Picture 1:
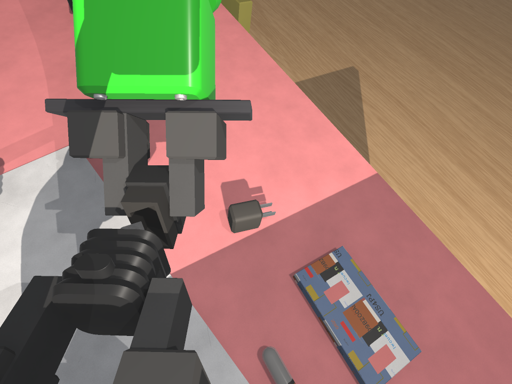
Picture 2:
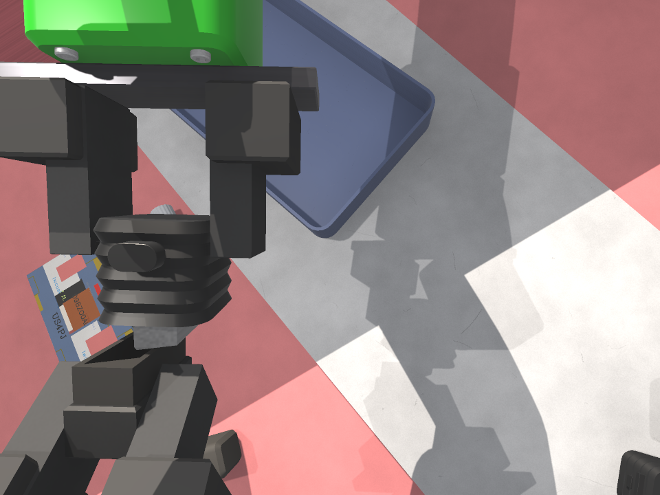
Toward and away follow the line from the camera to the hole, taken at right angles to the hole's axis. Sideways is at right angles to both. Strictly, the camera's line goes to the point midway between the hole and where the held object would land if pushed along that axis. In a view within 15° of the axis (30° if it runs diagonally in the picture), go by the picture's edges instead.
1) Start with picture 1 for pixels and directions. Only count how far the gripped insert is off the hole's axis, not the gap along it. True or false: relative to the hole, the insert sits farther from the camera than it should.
True
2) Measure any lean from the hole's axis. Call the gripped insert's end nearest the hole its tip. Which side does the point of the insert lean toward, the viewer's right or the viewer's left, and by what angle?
The viewer's right, 2.0°
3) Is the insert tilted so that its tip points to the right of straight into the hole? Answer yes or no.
yes
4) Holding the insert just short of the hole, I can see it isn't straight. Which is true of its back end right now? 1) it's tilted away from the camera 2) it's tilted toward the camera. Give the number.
2
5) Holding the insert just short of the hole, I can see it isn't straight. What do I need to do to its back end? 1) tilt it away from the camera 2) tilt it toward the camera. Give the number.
1
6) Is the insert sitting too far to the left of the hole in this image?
Yes
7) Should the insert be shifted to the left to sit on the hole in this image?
No
